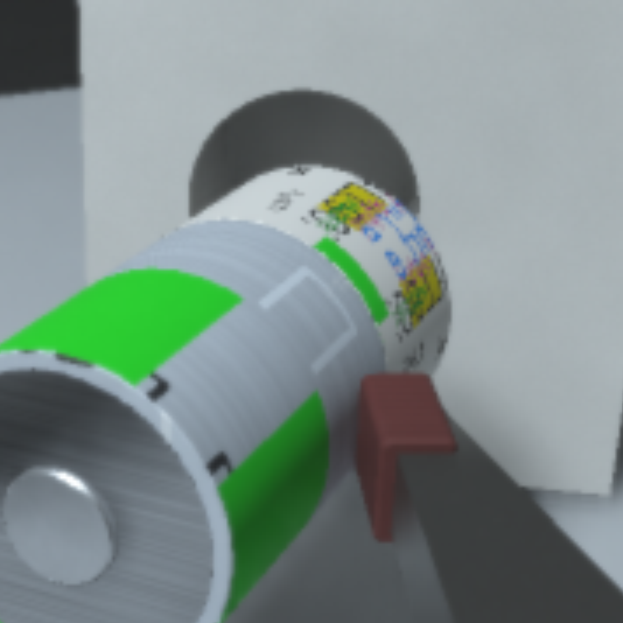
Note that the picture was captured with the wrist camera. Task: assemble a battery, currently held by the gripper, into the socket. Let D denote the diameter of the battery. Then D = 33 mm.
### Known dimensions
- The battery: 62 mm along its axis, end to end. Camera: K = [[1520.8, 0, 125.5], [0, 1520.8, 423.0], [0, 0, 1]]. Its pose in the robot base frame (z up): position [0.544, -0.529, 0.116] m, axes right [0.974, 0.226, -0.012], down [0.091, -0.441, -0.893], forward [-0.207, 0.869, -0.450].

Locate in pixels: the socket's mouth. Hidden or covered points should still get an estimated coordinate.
(301, 204)

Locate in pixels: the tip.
(319, 298)

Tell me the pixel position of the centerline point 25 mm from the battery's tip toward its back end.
(232, 375)

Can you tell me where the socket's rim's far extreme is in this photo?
(266, 304)

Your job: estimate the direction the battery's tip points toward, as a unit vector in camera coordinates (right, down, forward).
[0.48, -0.39, 0.79]

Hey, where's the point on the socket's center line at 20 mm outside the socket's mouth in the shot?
(283, 251)

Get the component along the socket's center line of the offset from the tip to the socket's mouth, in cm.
4.0

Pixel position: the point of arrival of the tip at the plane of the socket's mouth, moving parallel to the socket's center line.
(351, 196)

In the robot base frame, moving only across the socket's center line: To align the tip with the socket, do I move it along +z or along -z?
-z

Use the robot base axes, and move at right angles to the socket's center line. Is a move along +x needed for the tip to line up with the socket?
No

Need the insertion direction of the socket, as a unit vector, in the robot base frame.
[0.00, 1.00, 0.00]

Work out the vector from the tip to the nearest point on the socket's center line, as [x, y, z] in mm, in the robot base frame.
[-7.0, 0.0, -1.6]

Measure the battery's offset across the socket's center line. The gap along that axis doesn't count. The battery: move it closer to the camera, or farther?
Farther

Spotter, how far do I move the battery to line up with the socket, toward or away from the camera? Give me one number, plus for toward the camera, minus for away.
-4 mm

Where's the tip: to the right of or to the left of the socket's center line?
Right

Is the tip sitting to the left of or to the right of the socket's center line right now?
Right

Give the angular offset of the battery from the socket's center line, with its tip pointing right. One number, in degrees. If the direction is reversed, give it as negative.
14.8

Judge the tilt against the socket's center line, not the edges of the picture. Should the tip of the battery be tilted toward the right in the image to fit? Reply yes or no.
no
